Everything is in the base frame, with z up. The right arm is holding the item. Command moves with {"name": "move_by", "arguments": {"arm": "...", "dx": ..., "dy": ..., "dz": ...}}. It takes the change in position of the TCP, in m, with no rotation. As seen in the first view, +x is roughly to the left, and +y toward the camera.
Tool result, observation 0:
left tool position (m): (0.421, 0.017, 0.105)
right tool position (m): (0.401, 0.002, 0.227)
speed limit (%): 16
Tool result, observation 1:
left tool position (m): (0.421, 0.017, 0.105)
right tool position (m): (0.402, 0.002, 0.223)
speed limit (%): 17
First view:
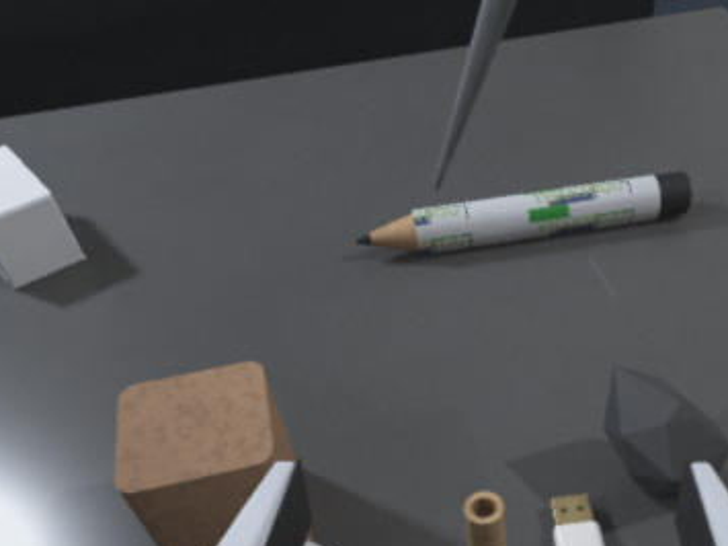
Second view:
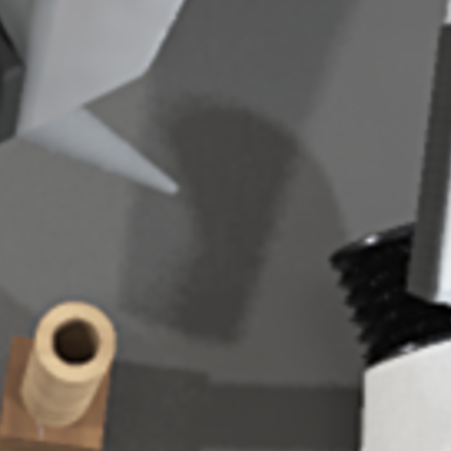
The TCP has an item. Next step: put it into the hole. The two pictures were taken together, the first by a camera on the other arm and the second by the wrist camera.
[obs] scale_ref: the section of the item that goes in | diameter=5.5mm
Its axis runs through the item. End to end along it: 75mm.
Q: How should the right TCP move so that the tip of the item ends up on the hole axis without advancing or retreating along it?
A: {"name": "move_by", "arguments": {"arm": "right", "dx": -0.003, "dy": 0.000, "dz": 0.000}}
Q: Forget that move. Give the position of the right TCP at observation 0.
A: (0.401, 0.002, 0.227)
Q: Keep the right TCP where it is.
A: {"name": "move_by", "arguments": {"arm": "right", "dx": 0.000, "dy": 0.000, "dz": 0.000}}
